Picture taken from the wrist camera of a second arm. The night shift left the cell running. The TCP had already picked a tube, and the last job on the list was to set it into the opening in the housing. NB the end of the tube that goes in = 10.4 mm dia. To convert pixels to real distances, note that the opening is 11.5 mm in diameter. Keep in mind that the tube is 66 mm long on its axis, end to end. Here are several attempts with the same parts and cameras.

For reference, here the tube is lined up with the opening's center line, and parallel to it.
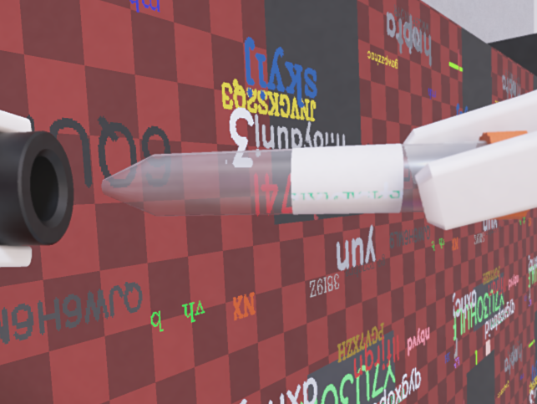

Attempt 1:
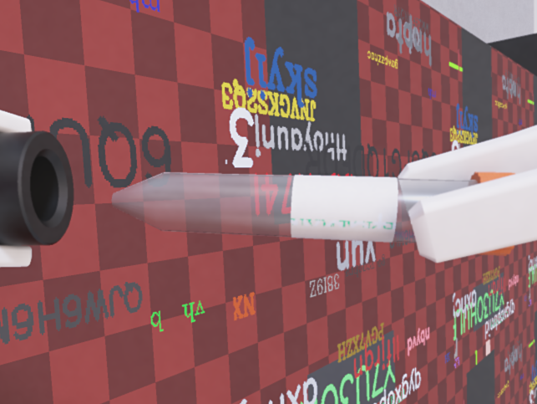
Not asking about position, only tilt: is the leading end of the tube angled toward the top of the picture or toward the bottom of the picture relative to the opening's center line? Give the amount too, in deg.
up, 3°
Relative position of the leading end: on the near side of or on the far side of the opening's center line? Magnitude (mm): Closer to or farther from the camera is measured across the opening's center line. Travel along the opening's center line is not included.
far side, 5 mm
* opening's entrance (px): (50, 188)

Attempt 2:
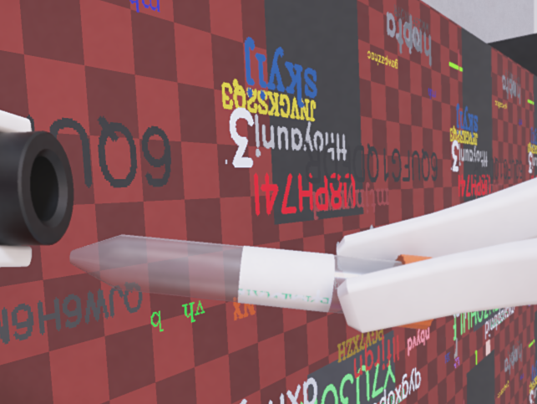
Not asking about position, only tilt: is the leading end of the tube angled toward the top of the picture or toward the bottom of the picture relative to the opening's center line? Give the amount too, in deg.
up, 6°
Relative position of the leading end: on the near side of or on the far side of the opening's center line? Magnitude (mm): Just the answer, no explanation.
far side, 7 mm
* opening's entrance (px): (50, 188)

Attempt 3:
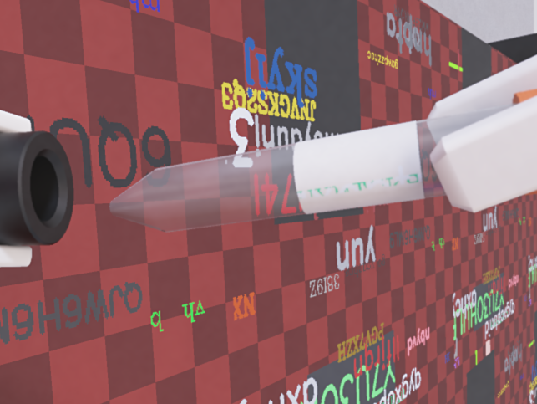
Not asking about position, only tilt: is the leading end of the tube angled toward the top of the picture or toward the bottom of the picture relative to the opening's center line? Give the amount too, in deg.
down, 7°
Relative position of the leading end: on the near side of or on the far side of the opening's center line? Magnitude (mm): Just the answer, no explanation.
near side, 3 mm
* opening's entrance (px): (50, 188)

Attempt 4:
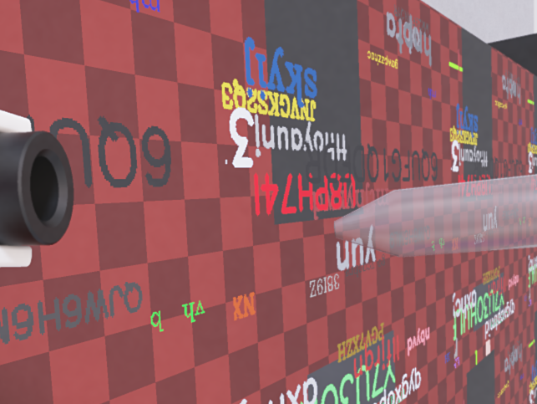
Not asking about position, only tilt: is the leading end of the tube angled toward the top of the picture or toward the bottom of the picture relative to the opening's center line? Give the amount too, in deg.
down, 5°
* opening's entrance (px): (50, 188)

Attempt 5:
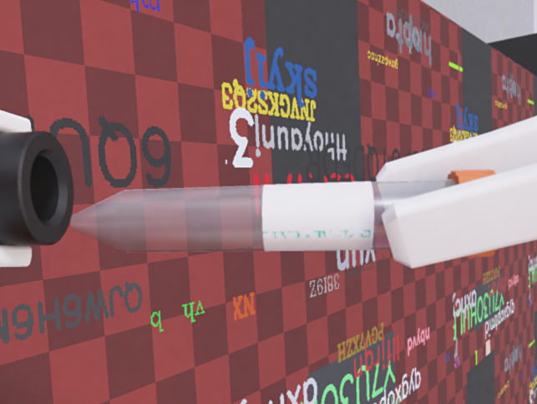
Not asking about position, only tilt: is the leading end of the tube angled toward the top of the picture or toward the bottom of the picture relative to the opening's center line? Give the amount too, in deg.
0°
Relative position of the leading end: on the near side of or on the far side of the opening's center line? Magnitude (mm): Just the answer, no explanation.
near side, 4 mm
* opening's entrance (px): (50, 188)

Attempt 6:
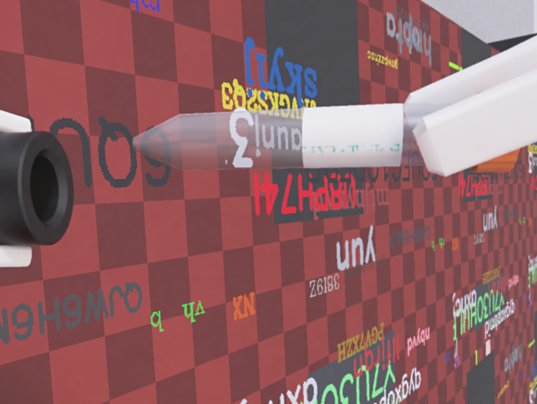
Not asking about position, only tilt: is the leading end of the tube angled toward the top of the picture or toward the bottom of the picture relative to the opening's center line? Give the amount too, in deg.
up, 1°
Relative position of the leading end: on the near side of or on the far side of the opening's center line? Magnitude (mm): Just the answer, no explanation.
far side, 13 mm
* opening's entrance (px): (50, 188)

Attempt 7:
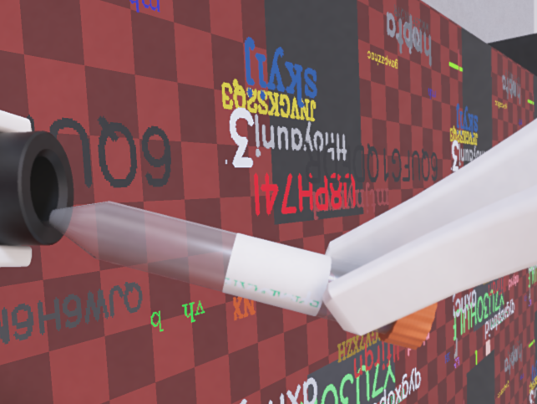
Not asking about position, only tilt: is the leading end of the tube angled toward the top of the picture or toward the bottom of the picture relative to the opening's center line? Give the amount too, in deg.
up, 15°
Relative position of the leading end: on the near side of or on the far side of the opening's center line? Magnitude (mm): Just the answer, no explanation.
near side, 1 mm
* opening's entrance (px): (50, 188)
